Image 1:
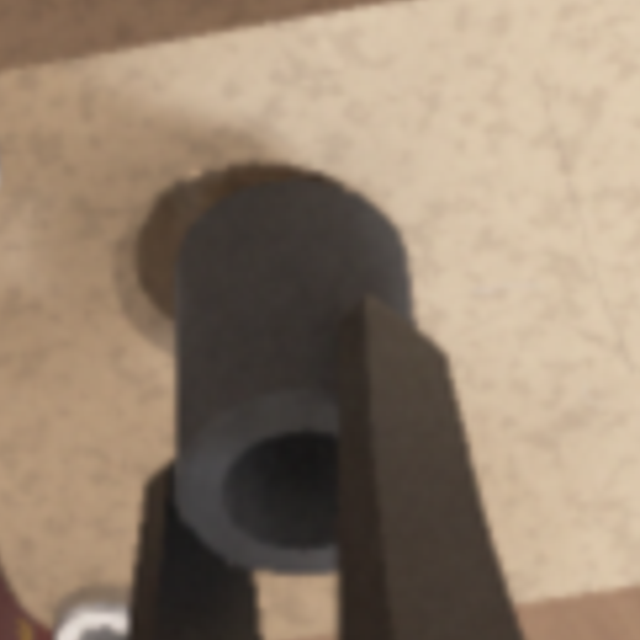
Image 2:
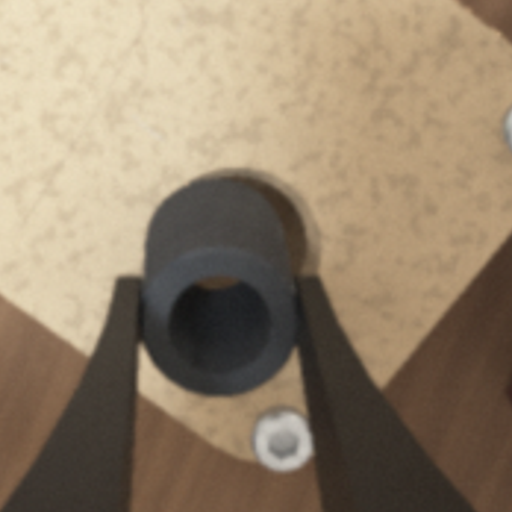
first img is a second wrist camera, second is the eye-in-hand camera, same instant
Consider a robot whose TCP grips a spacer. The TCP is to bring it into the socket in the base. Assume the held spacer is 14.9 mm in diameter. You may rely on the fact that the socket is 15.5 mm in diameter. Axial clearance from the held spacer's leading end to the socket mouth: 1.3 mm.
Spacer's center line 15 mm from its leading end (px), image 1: (302, 450)
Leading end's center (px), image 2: (214, 245)
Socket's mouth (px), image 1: (255, 271)
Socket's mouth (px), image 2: (236, 249)
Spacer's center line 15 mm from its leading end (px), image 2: (218, 309)
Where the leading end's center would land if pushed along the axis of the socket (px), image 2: (214, 241)
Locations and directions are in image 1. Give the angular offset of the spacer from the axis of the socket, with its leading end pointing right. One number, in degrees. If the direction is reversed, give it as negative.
0.8
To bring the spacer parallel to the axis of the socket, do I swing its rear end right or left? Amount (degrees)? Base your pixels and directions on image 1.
Right, 0.8 degrees
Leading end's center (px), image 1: (292, 271)
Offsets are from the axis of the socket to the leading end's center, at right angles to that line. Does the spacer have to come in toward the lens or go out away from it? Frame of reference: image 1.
out
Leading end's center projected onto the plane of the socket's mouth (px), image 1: (291, 257)
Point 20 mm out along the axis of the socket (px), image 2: (246, 333)
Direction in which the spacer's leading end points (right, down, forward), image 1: [-0.01, -0.51, 0.86]
